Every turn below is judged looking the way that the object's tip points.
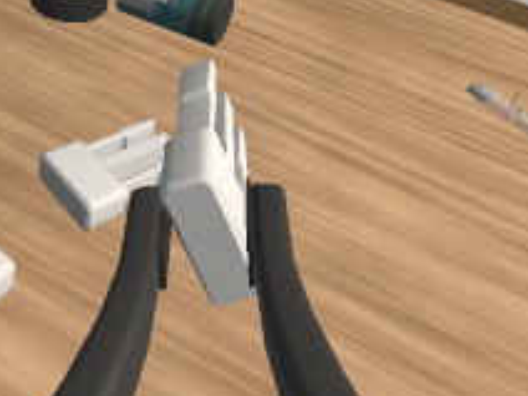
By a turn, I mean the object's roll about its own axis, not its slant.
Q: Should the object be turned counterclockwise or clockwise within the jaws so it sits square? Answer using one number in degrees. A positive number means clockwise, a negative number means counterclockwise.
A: 19
